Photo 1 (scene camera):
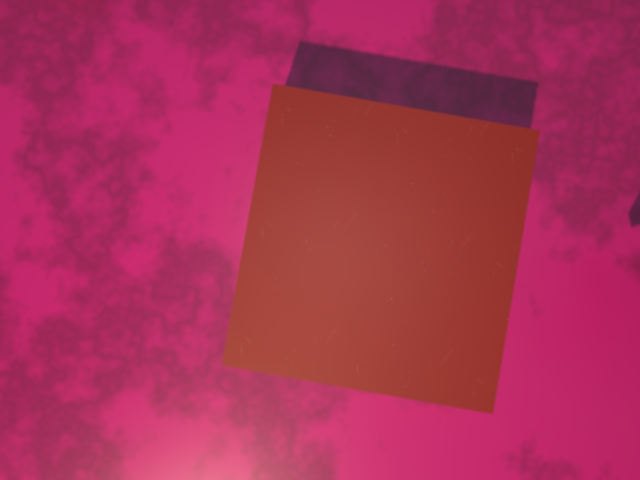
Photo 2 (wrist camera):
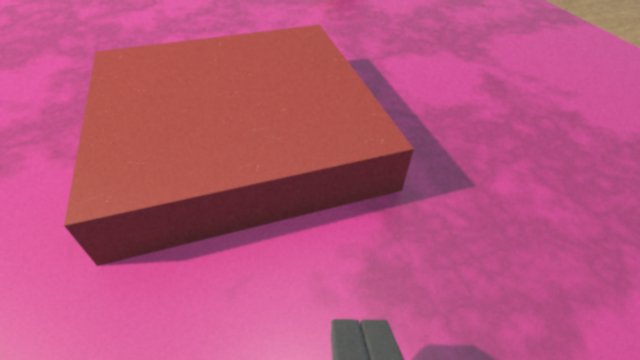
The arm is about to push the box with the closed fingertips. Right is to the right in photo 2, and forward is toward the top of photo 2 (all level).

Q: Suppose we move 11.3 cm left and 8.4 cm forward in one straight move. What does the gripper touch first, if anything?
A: The box
